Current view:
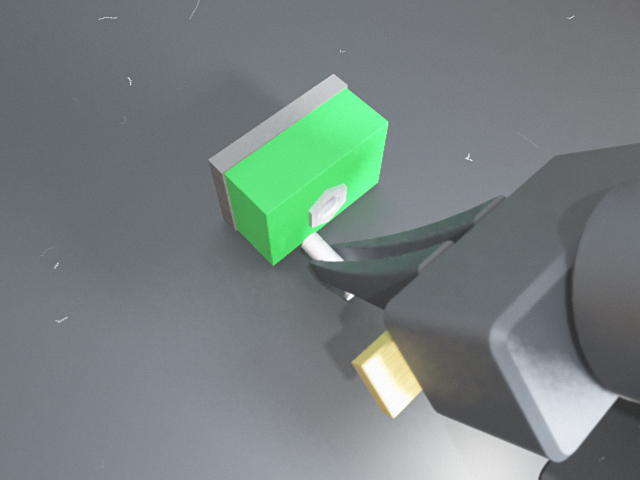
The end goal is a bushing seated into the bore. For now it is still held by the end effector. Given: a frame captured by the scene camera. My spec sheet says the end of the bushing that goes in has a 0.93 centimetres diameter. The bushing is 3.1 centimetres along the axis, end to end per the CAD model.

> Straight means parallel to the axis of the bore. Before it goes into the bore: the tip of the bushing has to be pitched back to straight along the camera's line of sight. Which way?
Away from the lens
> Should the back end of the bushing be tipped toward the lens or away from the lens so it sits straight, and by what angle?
Toward the lens, 6°
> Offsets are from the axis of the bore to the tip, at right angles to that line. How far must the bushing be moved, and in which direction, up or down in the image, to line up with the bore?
17 mm up
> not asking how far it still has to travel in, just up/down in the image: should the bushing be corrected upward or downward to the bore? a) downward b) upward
b
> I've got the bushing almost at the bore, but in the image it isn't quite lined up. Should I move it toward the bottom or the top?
top
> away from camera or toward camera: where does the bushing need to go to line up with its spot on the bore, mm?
away from camera, 8 mm
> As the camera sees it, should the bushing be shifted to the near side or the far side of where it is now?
the far side
